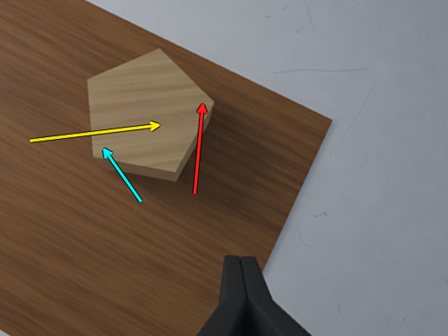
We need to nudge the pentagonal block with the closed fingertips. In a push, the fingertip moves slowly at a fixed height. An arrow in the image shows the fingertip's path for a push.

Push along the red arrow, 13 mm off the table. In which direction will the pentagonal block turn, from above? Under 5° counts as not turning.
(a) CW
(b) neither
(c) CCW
c
